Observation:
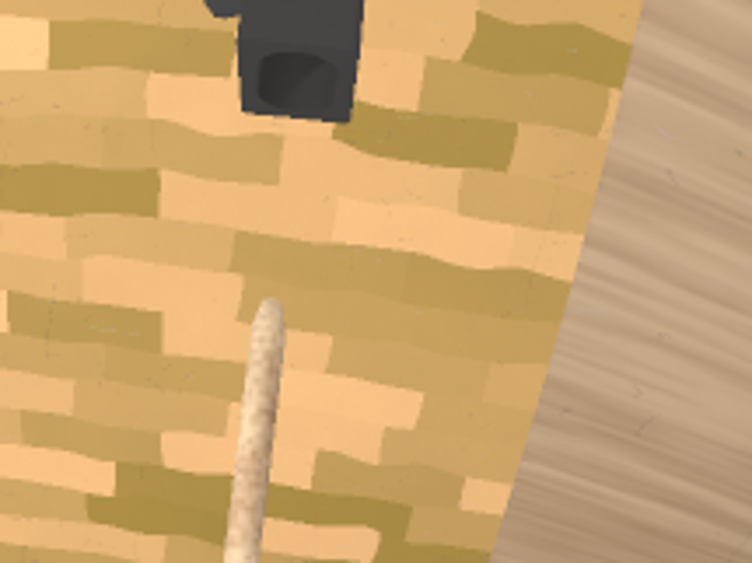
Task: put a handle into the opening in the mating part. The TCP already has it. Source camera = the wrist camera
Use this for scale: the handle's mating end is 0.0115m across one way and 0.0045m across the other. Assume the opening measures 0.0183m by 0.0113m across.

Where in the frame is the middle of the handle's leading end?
[271, 306]

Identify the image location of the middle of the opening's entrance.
[296, 83]

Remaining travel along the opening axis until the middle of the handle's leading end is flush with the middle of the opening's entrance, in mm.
31.4 mm

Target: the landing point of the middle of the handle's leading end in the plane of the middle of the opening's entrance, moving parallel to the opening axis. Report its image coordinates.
[294, 103]

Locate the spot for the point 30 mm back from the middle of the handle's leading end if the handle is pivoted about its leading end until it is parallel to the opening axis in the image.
[246, 521]

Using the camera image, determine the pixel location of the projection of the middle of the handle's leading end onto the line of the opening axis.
[273, 292]

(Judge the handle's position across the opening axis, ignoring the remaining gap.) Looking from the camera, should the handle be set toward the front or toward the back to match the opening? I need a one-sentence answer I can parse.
It should be set toward the front.
